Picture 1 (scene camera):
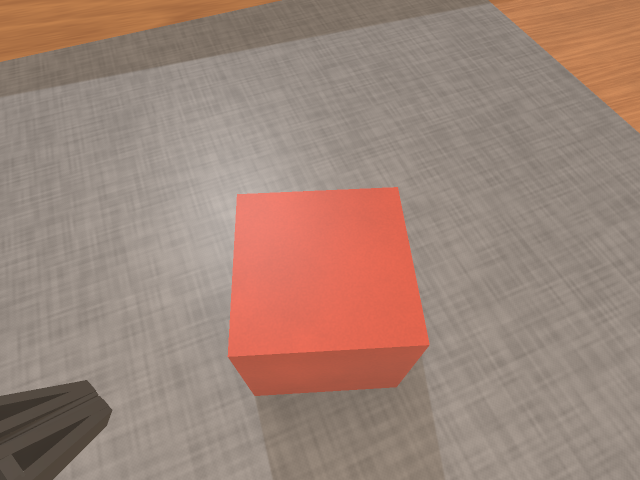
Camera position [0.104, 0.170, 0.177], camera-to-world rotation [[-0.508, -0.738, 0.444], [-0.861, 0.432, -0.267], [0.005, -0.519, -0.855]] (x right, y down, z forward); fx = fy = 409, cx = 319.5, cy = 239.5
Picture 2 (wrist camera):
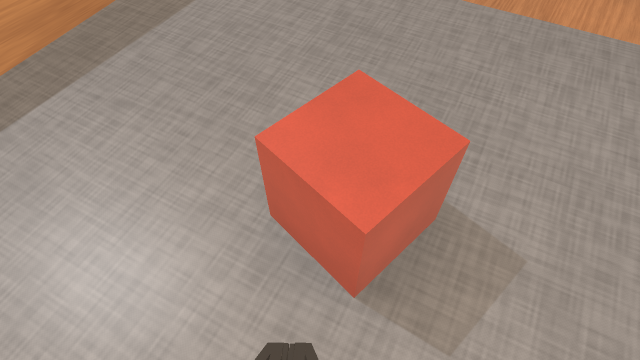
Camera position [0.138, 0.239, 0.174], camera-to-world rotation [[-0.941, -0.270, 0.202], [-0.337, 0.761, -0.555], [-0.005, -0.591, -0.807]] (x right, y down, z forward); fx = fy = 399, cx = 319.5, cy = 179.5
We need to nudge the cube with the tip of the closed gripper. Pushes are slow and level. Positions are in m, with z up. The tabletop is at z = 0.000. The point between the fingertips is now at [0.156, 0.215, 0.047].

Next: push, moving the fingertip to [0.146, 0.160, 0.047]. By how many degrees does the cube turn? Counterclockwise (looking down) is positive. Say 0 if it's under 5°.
13

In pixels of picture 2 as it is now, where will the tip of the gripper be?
[372, 214]

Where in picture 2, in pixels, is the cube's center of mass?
[356, 183]

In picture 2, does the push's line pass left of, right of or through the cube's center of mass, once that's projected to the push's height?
Right of it
